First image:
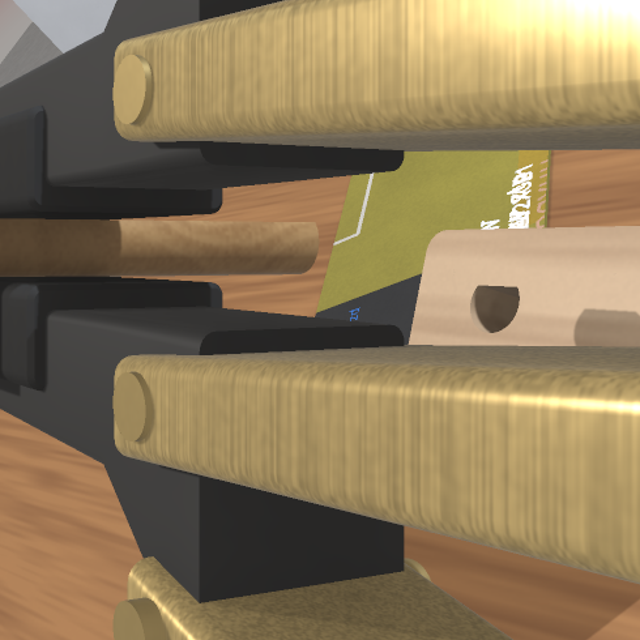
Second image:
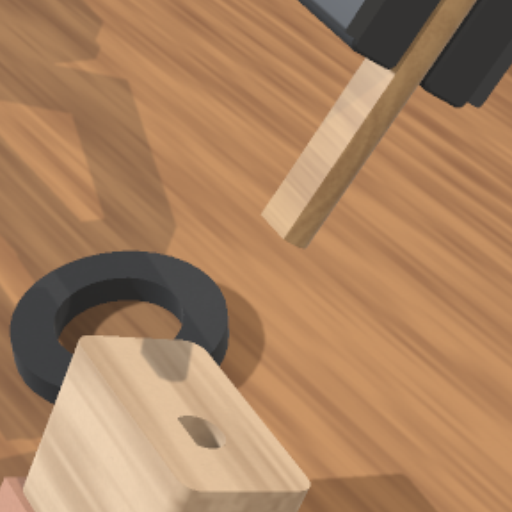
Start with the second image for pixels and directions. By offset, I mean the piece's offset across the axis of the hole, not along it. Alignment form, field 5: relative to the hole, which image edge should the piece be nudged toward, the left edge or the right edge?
Right edge
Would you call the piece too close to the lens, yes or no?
No
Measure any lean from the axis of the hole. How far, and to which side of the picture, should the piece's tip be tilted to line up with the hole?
10° to the right
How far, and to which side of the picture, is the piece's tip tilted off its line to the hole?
10° to the left
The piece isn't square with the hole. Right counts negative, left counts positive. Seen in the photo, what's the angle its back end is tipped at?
-10°
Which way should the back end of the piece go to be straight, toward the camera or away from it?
Toward the camera, by 9°.
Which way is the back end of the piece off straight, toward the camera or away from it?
Away from the camera, by 9°.
